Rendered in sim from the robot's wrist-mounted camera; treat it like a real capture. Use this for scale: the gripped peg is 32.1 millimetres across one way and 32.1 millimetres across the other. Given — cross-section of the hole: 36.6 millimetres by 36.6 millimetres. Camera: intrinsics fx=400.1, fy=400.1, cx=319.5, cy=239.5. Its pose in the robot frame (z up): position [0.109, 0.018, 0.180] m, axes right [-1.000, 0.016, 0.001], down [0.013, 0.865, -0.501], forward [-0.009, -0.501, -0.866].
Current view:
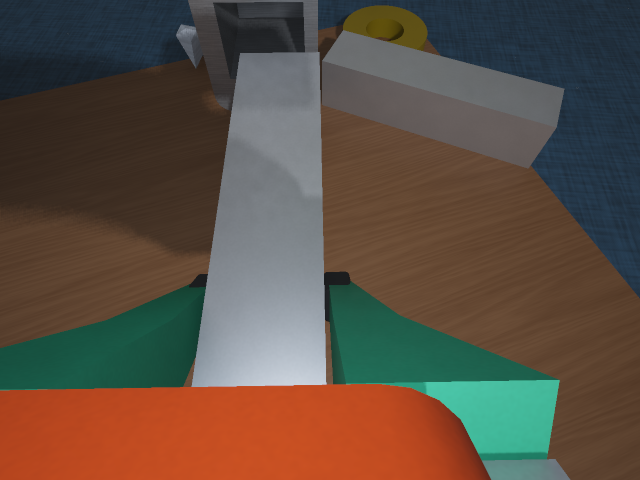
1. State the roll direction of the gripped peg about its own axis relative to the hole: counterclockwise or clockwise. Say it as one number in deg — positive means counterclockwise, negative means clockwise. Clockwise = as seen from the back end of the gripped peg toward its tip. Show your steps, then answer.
Across its tip, its midline runs from [246, 86] to [319, 85]
Matched to the hole, that would run from [246, 86] to [319, 85]
So it's rolled about 0°
Answer: 0
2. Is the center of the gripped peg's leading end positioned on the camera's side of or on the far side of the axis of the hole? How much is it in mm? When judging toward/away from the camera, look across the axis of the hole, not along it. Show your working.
Tip at [283, 86], hole at [263, 43]
Gap along the axis ≈ 18.7 mm
Pushed straight in, it lands at [284, 58]
Its miss has a component of 12.2 px away from the camera
Scale that way ≈ 1.98 px/mm
Offset = 12.2 / 1.98 = 6.2 mm
Answer: far side, 6.2 mm
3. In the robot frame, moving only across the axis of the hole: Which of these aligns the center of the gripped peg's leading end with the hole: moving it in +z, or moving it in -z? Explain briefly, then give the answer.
Move right ≈ -9.7 mm, along [-0.99, 0.00, -0.16]
Move away from the camera ≈ -6.2 mm, along [0.16, 0.00, -0.99]
z: -9.7 × -0.16 + -6.2 × -0.99 = 7.7 mm
Answer: +z
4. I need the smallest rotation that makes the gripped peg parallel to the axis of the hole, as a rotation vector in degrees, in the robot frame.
[-1, 0, 0]
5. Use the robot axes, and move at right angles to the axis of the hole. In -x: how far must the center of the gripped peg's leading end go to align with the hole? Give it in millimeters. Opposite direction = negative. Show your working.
Move right ≈ -9.7 mm, along [-0.99, 0.00, -0.16]
Move away from the camera ≈ -6.2 mm, along [0.16, 0.00, -0.99]
x: -9.7 × -0.99 + -6.2 × 0.16 = 8.6 mm
Answer: -8.6
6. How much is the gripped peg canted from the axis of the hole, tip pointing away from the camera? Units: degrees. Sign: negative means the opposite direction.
1
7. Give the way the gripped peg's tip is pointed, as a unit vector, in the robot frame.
[0.00, -1.00, -0.02]
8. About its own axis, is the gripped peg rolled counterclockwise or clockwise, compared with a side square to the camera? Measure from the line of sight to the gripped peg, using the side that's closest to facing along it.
counterclockwise
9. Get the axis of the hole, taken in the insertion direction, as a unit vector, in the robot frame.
[0.00, -1.00, 0.00]
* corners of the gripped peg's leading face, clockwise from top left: [240, 53], [319, 52], [319, 114], [251, 115]
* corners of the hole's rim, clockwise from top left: [212, 2], [303, 1], [305, 78], [230, 79]
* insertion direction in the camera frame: [-0.02, -0.87, 0.50]
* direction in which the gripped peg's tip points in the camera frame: [-0.01, -0.86, 0.51]
